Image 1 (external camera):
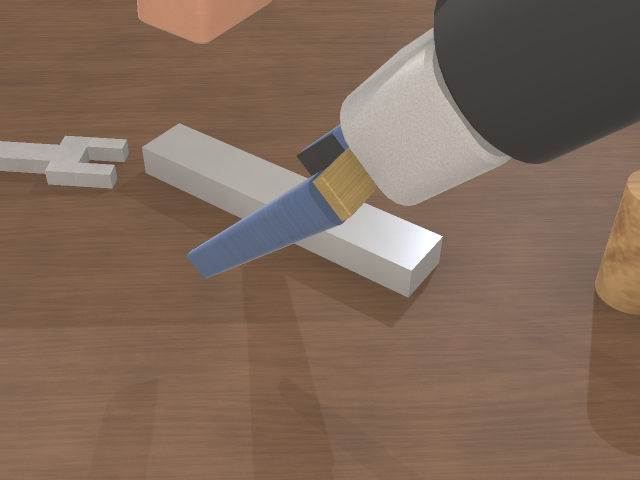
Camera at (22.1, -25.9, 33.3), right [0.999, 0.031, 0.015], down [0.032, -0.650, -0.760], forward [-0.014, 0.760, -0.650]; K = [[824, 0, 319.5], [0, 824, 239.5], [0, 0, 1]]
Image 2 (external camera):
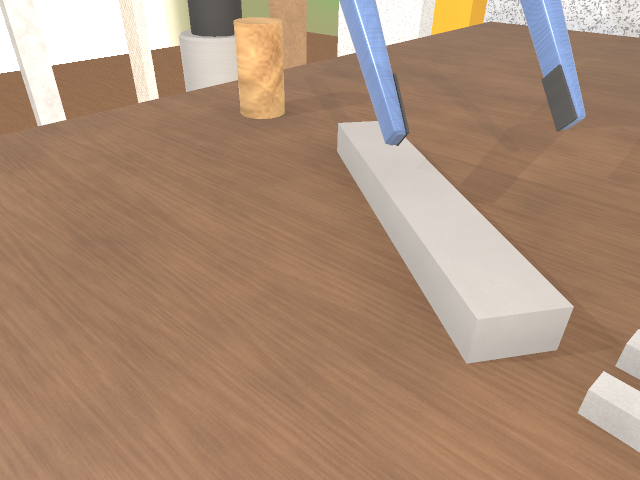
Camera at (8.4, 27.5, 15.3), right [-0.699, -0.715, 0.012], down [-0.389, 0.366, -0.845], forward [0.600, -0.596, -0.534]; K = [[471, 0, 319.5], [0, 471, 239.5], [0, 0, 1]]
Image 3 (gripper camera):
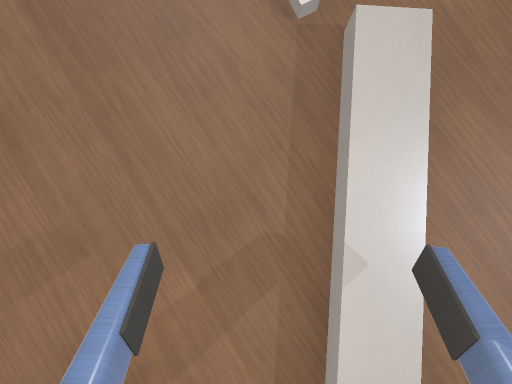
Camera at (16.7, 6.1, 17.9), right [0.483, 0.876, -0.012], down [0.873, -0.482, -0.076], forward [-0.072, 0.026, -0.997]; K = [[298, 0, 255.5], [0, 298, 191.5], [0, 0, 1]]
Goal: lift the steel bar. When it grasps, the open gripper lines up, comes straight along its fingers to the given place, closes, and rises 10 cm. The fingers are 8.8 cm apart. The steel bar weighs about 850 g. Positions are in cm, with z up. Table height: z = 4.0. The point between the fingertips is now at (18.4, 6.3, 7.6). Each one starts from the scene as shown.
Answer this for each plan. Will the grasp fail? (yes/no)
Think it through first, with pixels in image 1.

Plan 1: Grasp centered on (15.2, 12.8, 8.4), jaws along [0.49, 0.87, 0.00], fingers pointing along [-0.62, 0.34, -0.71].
Open fingertips: (159, 161) and (255, 88)
Their height above the table: 4.4 cm
Way in: clear.
Between the pads: nothing. They close 3.0 cm to the side of it.
Answer: yes

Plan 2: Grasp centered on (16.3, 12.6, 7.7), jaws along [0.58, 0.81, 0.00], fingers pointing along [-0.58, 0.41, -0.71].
Open fingertips: (172, 174) and (279, 105)
Their height above the table: 3.7 cm
Way in: clear.
Between the pads: nothing. They close 1.8 cm to the side of it.
Answer: yes
